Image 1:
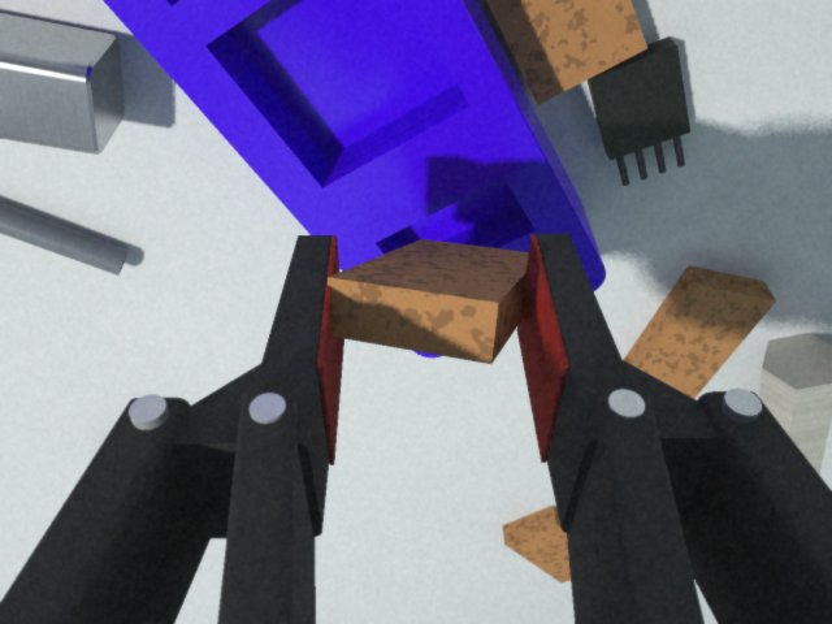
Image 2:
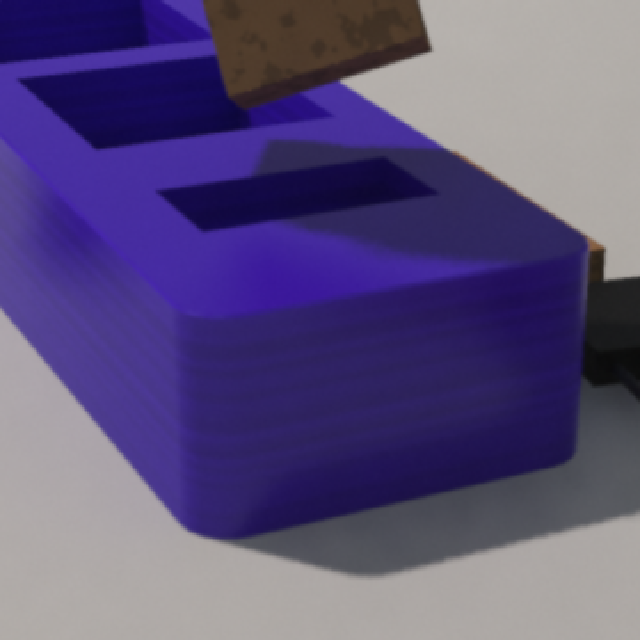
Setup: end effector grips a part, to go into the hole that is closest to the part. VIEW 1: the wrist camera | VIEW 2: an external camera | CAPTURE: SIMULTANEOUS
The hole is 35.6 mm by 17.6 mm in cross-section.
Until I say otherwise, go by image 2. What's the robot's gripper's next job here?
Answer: Tilt the part's tail end 15° right and 32° toward the camera, pivoting on its leading end. Twist it 32° counterclockwise, as seen from its tail end. Shift the part 4.7 mm left and 2.8 mm toward the camera. Then push it straight in.
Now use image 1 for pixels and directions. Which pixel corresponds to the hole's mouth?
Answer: (454, 236)
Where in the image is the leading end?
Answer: (479, 267)
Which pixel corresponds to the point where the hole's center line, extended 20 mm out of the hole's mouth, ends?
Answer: (460, 290)
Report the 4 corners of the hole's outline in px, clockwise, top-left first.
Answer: (374, 243), (504, 177), (535, 230), (411, 288)
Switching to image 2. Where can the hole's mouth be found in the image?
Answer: (298, 192)
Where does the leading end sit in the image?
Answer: (331, 74)
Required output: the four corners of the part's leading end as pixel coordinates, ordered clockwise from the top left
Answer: (228, 97), (423, 35), (433, 51), (244, 110)
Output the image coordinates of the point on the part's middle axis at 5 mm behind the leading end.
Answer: (322, 39)
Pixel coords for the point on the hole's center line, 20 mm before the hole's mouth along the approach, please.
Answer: (297, 51)
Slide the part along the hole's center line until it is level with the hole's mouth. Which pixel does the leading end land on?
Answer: (331, 185)
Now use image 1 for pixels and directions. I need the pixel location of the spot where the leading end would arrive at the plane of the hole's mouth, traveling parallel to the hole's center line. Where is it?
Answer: (473, 225)
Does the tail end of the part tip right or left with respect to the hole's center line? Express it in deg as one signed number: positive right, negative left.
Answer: -14
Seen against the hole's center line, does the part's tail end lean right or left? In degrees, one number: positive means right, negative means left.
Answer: -14
